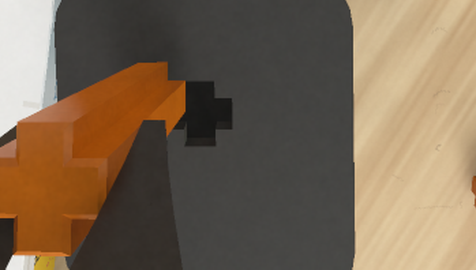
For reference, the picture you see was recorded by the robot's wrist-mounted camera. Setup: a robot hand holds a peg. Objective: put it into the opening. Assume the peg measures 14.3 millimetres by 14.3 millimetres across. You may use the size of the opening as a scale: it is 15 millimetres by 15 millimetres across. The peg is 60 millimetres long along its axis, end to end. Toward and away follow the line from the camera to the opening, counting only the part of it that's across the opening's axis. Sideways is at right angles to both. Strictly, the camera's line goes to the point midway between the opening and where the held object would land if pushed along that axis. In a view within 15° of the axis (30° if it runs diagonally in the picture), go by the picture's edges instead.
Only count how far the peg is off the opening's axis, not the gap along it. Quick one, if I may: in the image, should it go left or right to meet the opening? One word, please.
right
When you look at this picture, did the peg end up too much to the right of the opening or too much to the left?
left
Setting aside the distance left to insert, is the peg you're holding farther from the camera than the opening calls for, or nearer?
Nearer
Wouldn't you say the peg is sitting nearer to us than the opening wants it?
Yes
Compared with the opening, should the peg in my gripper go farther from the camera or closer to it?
It should go farther from the camera.
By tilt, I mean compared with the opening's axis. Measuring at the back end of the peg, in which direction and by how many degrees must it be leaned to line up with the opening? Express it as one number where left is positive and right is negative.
-4°
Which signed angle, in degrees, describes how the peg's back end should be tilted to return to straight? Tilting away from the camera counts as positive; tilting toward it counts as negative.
+8°
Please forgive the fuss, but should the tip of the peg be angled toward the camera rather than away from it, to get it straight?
Yes
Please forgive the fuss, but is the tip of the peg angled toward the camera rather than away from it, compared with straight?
No
